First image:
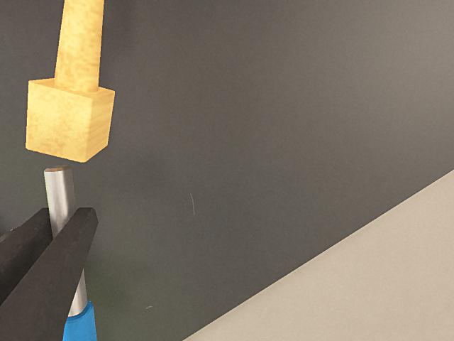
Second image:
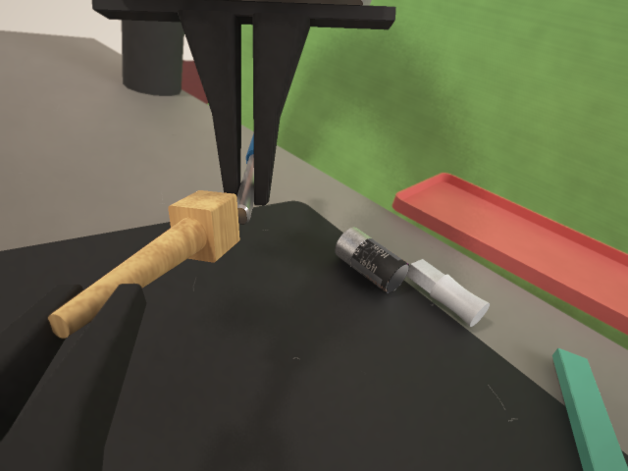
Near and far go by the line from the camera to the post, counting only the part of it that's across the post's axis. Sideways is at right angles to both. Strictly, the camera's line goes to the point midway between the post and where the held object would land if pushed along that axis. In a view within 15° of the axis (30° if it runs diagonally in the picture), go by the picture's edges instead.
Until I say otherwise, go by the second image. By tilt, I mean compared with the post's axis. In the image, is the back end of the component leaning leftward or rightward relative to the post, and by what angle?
Leftward, 20°
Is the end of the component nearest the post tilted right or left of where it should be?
right
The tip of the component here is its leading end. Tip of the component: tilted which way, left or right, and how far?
20° to the right
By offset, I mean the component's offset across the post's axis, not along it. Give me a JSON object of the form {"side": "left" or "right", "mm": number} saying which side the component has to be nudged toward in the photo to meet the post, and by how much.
{"side": "right", "mm": 8.8}
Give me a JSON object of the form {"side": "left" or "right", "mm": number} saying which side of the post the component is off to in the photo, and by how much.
{"side": "left", "mm": 8.8}
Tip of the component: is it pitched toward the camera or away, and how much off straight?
Away, 4°
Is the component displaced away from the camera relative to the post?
No
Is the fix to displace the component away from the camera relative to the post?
Yes
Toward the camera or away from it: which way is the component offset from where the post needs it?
Toward
